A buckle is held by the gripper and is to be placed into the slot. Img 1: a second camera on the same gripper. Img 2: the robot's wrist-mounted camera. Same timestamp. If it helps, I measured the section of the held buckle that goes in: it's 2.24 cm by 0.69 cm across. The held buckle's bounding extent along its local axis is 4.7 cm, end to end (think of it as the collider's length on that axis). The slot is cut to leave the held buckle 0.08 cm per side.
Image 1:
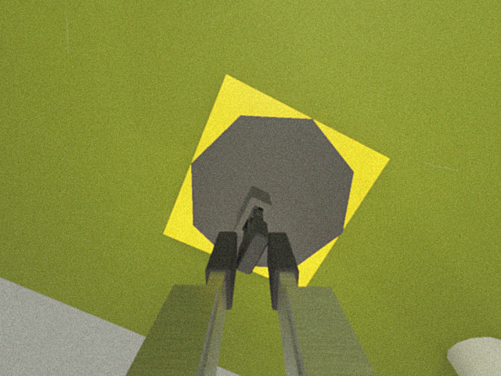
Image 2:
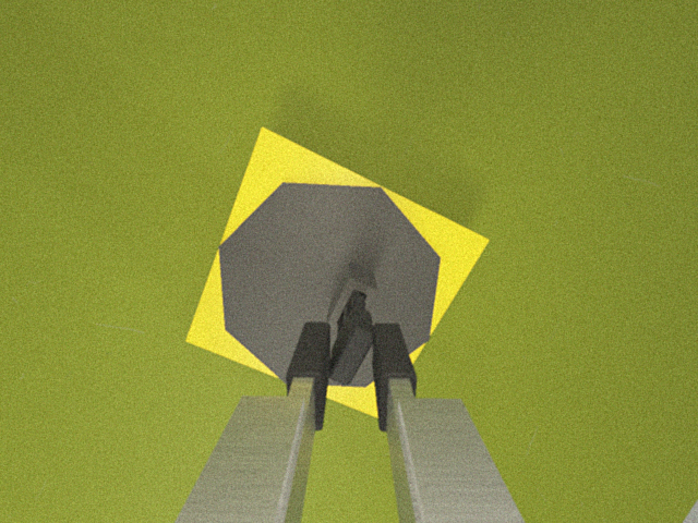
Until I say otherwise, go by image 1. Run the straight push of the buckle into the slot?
Yes. It's lined up and straight, so slide it straight in.
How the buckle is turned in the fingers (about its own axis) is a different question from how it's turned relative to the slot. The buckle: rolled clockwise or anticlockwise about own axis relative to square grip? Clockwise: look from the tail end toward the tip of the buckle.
clockwise
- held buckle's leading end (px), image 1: (253, 220)
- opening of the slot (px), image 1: (252, 219)
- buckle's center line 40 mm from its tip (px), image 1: (252, 248)
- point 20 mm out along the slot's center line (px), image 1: (252, 231)
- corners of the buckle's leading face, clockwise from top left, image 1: (254, 207), (262, 211), (251, 232), (243, 229)
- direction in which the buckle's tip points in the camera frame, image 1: [0.02, -0.25, 0.97]
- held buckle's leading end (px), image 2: (351, 309)
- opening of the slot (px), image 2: (351, 309)
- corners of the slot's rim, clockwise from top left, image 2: (353, 288), (367, 294), (349, 329), (335, 324)
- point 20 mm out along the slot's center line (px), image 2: (351, 327)
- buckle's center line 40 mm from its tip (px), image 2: (351, 349)
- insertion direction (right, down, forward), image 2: [0.01, -0.26, 0.97]
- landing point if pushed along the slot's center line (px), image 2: (351, 308)
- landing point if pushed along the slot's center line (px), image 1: (253, 220)
